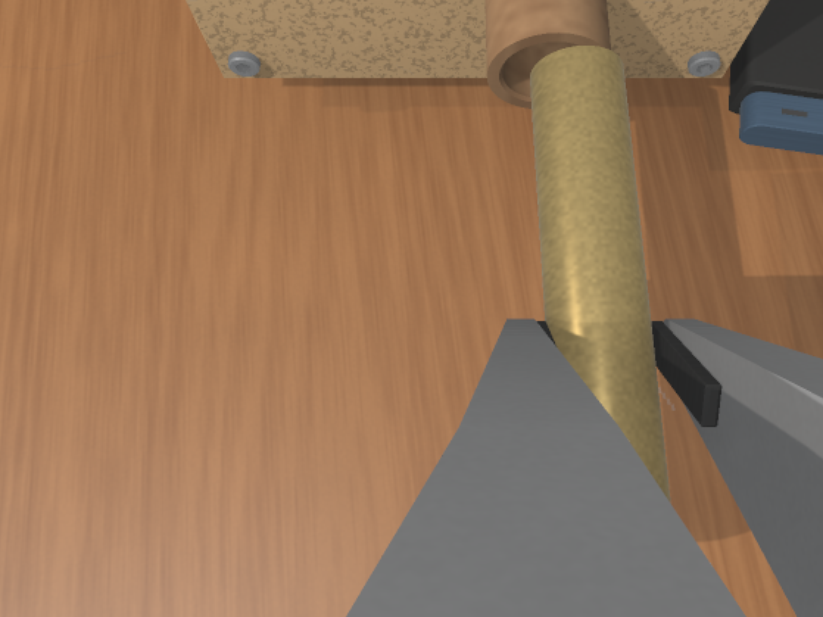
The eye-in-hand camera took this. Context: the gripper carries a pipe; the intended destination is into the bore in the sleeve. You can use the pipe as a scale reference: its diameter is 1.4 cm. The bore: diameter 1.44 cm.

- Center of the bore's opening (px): [549, 74]
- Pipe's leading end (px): [576, 74]
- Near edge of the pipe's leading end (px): [575, 46]
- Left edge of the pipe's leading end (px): [530, 80]
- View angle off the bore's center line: 54.6°
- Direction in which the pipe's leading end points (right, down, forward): [-0.02, -0.96, 0.30]
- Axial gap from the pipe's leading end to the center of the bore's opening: 1 mm
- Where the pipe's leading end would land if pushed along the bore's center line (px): [575, 66]
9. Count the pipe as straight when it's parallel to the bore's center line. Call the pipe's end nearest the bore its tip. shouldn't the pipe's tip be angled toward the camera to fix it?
no
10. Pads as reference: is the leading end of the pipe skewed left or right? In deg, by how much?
1.1° left
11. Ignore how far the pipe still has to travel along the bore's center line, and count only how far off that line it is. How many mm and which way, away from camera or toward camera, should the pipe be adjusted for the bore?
1 mm away from the camera.
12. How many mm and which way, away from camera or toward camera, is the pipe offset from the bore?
1 mm toward the camera.
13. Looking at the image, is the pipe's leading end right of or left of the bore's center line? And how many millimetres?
4 mm right
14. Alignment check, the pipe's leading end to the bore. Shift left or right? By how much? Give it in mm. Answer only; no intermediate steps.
4 mm left
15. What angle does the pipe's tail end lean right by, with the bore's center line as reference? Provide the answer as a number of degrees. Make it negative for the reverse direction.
0.7
